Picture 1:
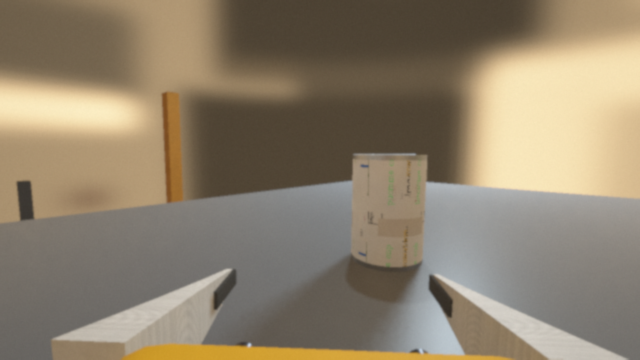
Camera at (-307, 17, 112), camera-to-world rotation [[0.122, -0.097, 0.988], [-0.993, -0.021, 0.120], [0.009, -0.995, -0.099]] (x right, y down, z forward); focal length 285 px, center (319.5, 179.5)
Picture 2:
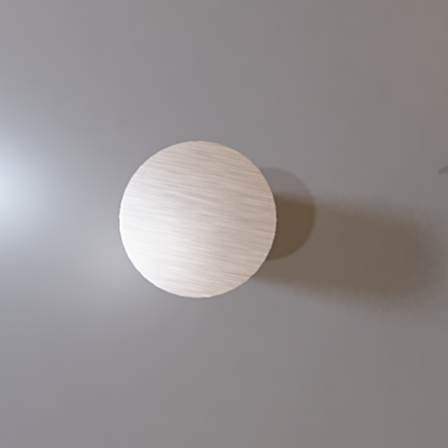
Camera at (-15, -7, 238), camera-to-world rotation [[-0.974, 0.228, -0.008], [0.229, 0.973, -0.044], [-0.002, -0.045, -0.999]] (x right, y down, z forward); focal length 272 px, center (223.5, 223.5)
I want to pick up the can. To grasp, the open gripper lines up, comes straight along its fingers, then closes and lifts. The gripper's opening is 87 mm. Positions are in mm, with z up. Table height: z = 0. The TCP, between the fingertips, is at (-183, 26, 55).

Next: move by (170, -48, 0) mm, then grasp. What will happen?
It's held firmly, and lifts cleanly.

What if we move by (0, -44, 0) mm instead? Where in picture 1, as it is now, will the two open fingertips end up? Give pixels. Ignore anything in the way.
(332, 282) and (535, 288)

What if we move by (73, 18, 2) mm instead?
(254, 227) and (376, 230)

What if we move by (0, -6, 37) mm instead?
(248, 197) and (447, 200)
